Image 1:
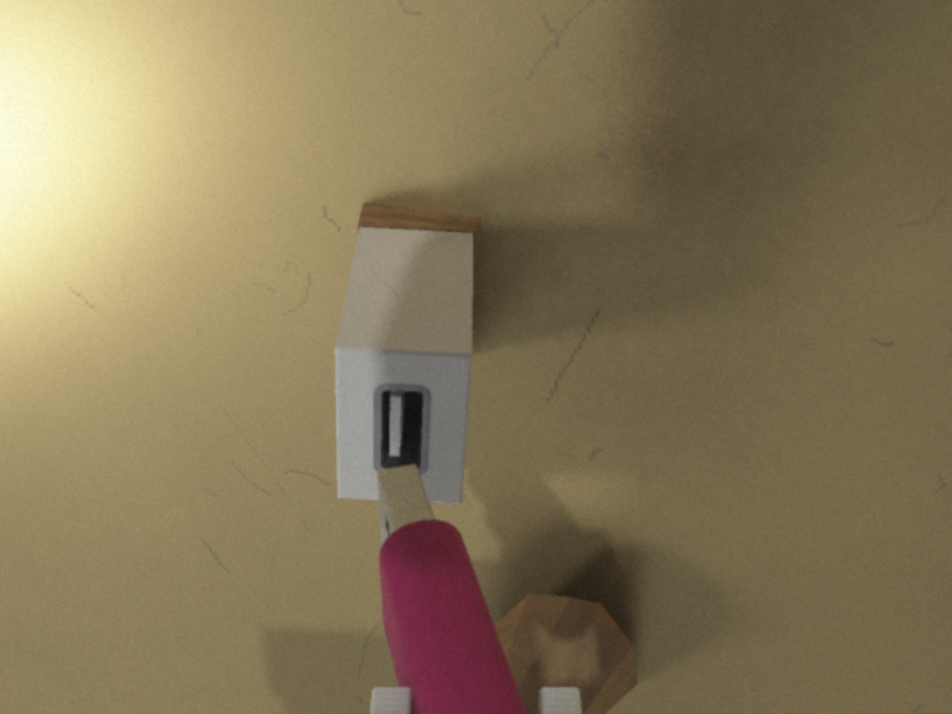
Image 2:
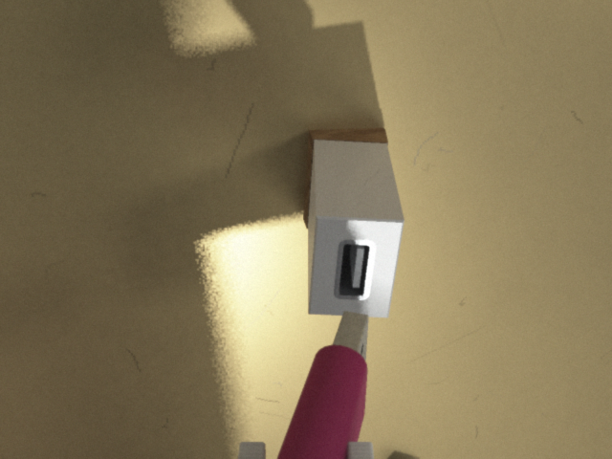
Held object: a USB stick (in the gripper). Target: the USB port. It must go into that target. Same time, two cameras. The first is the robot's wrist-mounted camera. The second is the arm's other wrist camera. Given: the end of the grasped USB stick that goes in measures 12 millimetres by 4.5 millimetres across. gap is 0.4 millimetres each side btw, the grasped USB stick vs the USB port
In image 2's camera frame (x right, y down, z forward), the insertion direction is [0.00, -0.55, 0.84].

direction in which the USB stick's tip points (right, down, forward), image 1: [-0.26, -0.54, 0.80]
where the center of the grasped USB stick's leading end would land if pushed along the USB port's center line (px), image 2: (349, 279)

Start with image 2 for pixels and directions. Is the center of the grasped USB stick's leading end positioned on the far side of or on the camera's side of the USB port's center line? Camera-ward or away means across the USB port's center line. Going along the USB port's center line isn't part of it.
far side

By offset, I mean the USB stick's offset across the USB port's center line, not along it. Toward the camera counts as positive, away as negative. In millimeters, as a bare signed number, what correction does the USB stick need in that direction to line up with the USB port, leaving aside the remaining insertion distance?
2.2
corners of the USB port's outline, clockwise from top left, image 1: (381, 389), (423, 391), (420, 470), (380, 468)
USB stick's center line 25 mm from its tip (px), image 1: (451, 678)

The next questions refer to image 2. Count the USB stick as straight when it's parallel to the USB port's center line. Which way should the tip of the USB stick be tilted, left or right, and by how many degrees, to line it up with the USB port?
Left, 15 degrees

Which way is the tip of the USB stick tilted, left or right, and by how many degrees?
Right, 15 degrees
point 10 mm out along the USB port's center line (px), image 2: (357, 302)

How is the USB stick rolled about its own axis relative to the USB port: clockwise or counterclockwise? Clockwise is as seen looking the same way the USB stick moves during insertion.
counterclockwise
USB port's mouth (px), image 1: (401, 430)
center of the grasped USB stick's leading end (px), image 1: (398, 506)
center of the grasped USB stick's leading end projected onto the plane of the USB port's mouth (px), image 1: (406, 416)
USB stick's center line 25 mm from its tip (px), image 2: (321, 445)
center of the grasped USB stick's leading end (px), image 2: (355, 337)
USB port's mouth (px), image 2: (354, 270)
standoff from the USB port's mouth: 17.2 mm

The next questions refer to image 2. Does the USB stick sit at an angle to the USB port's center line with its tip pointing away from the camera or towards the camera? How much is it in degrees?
away, 3°

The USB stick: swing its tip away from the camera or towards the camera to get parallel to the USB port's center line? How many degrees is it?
towards, 3°
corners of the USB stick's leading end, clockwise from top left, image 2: (343, 309), (369, 314), (365, 364), (341, 360)
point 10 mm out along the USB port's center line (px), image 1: (396, 481)
